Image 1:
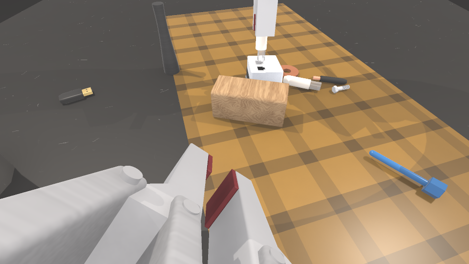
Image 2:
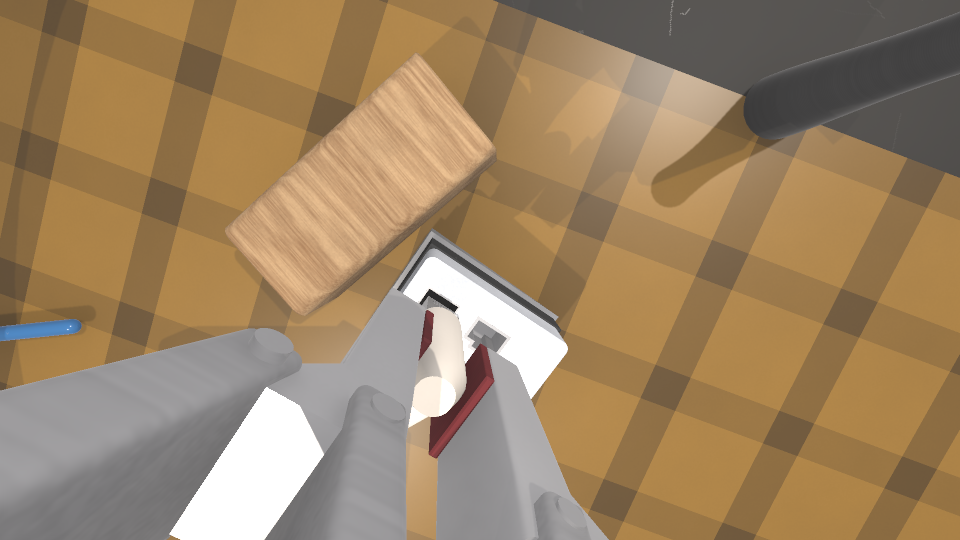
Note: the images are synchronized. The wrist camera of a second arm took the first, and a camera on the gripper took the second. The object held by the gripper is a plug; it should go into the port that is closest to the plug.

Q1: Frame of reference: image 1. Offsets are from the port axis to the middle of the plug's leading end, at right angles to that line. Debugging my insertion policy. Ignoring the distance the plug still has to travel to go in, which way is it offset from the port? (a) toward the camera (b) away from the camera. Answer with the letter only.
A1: a
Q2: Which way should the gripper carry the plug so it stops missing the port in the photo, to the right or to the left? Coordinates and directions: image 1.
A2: It should carry it to the right.
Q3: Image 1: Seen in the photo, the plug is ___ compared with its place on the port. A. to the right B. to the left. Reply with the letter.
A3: B
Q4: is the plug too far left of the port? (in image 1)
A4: yes
